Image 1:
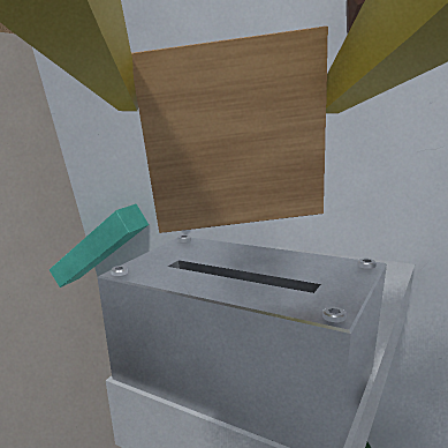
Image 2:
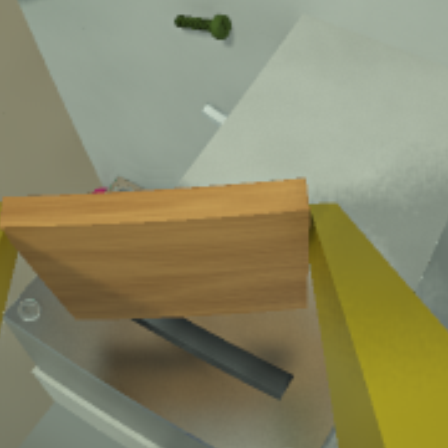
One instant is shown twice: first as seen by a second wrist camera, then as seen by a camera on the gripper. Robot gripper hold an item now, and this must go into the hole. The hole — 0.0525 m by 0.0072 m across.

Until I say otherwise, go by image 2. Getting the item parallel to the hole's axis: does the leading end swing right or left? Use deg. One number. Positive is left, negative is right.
5
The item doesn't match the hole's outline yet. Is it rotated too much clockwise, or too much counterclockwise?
It's rotated too much counterclockwise.
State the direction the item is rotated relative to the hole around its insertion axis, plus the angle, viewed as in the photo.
counterclockwise, 33°
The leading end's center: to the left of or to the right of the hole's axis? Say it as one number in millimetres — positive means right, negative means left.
0.8
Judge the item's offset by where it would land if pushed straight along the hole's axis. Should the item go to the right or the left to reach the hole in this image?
The left
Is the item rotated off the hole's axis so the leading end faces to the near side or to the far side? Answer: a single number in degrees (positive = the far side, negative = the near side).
4
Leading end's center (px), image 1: [239, 220]
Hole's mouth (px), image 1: [238, 274]
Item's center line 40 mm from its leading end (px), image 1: [229, 81]
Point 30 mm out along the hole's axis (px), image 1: [237, 182]
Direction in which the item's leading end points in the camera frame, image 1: [0.12, 0.89, 0.45]
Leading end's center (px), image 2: [189, 304]
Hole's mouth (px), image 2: [191, 337]
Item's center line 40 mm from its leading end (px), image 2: [158, 230]
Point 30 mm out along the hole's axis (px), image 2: [182, 286]
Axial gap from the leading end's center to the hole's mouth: 17.9 mm
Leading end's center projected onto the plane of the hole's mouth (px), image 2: [193, 333]
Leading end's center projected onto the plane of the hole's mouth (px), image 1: [239, 273]
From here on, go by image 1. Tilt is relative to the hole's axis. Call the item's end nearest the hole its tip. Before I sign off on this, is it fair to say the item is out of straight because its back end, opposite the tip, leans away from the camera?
No
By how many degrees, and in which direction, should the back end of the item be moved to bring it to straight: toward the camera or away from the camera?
5°, away from the camera
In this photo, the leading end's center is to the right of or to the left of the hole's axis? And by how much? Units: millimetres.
Right, 0.6 mm
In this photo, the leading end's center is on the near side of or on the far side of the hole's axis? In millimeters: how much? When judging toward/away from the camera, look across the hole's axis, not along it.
Far side, 1.1 mm
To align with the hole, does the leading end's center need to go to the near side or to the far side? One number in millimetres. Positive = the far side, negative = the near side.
-1.1
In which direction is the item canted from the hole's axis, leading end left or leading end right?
Right
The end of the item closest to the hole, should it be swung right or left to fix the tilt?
It should be swung left.
